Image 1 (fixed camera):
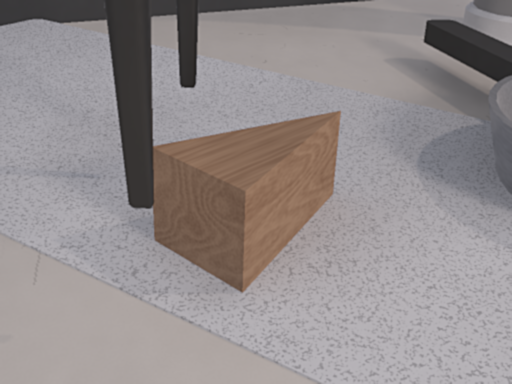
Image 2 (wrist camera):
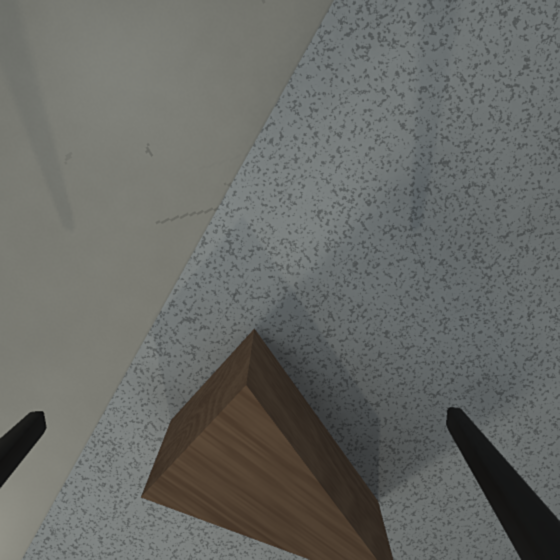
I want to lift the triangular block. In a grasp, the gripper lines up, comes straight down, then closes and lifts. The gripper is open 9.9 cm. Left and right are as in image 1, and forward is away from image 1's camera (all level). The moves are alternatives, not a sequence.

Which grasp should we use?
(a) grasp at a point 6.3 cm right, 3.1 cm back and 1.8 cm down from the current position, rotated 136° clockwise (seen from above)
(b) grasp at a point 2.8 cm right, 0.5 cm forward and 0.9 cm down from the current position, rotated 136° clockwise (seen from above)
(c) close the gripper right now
(b)

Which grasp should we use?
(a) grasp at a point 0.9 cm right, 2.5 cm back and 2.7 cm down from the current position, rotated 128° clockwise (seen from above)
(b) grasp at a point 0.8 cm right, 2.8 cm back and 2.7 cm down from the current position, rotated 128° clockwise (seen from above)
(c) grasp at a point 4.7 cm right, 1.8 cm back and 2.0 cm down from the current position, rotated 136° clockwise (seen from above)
(c)

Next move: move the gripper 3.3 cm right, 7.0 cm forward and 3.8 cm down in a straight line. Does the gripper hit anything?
Yes

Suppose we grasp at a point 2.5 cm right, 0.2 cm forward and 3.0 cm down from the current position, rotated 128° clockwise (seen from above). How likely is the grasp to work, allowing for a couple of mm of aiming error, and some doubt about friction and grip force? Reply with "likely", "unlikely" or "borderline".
likely
